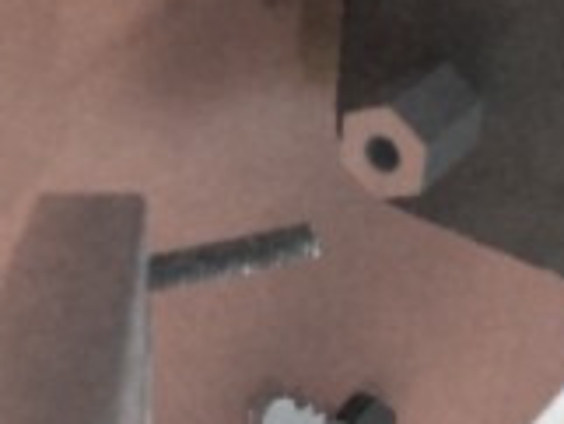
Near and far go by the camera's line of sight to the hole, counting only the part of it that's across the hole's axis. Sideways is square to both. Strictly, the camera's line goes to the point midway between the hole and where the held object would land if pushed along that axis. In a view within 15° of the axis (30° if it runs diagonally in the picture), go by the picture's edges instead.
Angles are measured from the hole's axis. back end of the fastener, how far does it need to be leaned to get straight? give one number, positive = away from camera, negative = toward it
-15°
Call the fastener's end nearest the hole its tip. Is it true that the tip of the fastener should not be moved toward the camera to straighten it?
Yes
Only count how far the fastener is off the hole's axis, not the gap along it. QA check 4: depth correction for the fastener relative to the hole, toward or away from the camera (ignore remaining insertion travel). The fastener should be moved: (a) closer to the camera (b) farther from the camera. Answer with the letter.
b
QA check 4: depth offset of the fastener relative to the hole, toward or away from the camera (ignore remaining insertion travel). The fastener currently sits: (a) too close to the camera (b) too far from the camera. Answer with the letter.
a
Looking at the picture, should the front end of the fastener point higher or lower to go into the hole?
higher
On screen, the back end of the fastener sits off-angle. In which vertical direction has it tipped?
Up
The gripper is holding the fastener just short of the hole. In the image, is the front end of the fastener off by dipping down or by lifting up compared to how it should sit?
down
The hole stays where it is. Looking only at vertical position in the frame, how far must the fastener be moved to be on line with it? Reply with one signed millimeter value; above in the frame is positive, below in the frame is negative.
+2 mm
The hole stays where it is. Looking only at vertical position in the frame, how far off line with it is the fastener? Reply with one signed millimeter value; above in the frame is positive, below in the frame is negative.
-2 mm
